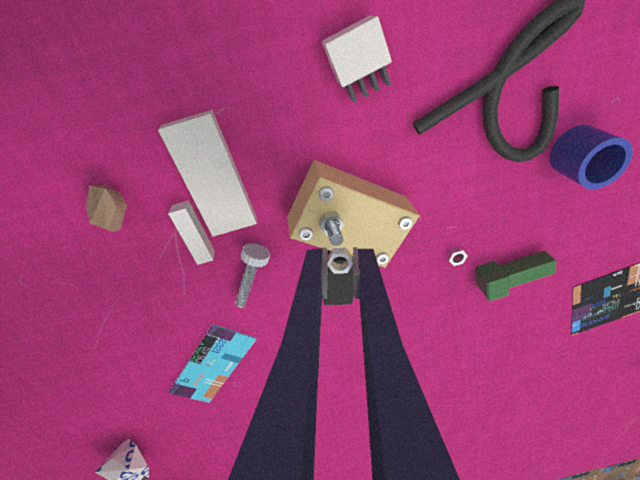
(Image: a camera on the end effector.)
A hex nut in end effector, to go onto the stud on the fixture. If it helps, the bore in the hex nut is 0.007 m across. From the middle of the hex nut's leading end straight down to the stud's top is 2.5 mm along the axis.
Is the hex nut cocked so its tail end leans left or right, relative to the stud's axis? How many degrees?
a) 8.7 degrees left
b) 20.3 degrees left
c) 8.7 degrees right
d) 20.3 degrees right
a
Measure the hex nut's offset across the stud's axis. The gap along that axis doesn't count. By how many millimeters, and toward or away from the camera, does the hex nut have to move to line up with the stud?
7 mm toward the camera.
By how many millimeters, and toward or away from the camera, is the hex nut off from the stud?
7 mm away from the camera.
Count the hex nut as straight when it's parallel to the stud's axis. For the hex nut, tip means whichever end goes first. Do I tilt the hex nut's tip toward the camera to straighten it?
Yes.
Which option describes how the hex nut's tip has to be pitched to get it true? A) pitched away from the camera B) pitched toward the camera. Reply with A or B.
B
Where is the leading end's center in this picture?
(339, 257)
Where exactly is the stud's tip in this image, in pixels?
(336, 240)
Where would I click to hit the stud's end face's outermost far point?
(338, 245)
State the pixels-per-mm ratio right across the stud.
2.4
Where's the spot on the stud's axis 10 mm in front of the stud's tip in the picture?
(341, 254)
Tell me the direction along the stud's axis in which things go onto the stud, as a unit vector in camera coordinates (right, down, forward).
[-0.14, -0.55, 0.83]
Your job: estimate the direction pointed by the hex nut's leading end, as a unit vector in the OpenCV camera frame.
[0.04, -0.49, 0.87]
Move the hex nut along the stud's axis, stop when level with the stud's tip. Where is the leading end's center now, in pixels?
(338, 253)
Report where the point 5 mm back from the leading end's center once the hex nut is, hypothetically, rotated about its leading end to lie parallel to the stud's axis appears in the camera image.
(342, 264)
